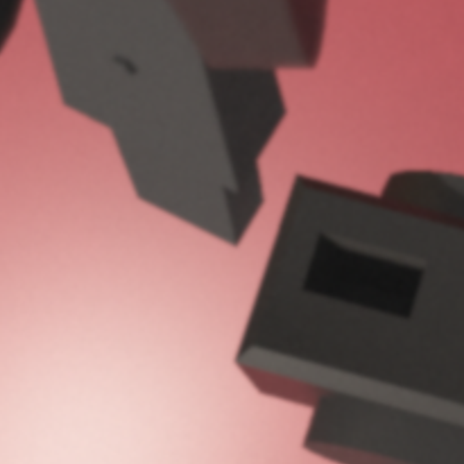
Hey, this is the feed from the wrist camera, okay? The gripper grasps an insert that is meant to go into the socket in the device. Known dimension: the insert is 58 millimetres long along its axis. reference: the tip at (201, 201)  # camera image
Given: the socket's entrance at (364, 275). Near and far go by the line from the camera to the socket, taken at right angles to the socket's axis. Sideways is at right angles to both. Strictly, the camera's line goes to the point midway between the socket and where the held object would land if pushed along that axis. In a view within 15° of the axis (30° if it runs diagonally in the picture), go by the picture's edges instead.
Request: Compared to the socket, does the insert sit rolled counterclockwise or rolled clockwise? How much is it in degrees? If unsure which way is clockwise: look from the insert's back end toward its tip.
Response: clockwise, 11 deg
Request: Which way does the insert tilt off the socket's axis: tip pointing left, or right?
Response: left
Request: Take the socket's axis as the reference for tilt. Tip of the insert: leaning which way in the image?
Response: Left
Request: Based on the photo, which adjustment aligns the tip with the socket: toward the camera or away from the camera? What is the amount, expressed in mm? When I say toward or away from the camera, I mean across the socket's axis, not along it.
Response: toward, 6.6 mm
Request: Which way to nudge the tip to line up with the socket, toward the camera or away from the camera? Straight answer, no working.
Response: toward
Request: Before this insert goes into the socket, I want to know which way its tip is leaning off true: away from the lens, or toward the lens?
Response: Toward the lens
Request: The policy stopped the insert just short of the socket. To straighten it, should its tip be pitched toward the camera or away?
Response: Its tip should be pitched away from the camera.
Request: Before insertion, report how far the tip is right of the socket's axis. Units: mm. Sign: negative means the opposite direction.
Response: -10.1
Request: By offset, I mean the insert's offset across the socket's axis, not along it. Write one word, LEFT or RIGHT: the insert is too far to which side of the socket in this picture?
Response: LEFT
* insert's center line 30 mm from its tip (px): (151, 20)
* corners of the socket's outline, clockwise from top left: (320, 231), (427, 260), (409, 319), (301, 289)
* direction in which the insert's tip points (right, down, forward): [-0.09, 0.33, 0.94]
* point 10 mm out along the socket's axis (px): (356, 245)
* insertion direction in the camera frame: [-0.01, 0.27, 0.96]
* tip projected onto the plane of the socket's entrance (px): (233, 255)
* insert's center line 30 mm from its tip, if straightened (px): (111, 49)
